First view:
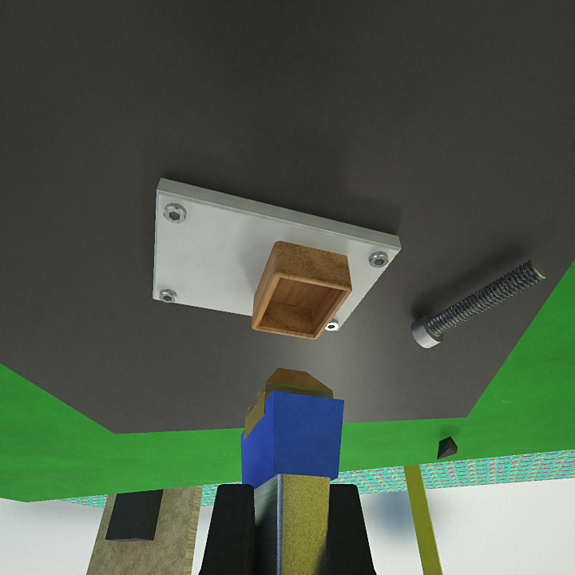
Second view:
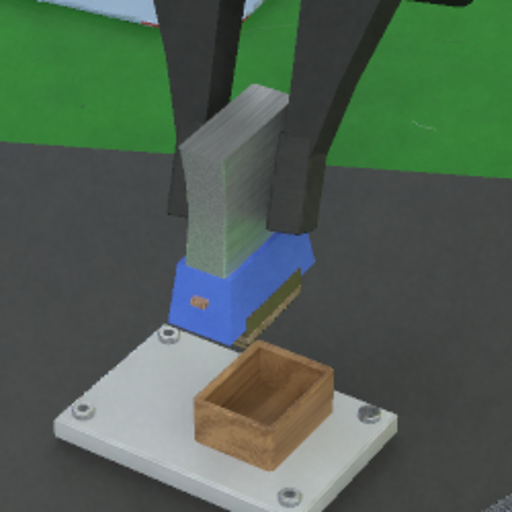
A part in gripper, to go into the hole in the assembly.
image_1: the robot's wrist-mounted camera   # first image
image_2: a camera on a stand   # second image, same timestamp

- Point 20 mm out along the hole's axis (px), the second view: [265, 320]
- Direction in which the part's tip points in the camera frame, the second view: [0.01, 0.80, 0.60]
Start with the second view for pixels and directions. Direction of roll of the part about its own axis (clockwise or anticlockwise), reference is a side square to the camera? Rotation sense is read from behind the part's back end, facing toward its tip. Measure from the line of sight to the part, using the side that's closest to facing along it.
Clockwise
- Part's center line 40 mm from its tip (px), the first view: [283, 541]
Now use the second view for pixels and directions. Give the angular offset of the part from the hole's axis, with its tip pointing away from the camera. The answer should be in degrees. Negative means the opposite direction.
2
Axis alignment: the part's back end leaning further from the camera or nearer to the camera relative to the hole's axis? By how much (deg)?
Nearer, 2°
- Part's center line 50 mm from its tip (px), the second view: [238, 164]
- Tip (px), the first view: [286, 377]
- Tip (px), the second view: [244, 331]
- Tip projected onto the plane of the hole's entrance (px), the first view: [286, 321]
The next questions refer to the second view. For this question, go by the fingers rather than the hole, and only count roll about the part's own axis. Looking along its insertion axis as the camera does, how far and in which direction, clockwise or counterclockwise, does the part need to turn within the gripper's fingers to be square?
It needs to turn 17° counterclockwise in the fingers.
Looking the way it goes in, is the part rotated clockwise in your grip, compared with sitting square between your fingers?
Yes
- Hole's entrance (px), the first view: [298, 311]
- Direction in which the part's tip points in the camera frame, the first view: [0.02, -0.80, 0.60]
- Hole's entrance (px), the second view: [264, 383]
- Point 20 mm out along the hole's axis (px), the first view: [299, 368]
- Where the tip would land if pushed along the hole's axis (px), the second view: [243, 394]
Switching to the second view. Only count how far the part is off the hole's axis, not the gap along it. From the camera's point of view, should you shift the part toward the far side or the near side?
The far side
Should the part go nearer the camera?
No
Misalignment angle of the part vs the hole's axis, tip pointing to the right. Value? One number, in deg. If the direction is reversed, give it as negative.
1
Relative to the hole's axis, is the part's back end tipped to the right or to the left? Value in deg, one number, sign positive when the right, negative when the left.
-1
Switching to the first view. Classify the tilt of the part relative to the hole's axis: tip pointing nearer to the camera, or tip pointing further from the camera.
Nearer
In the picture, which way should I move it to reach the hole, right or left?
right
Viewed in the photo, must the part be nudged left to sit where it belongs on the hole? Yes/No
No
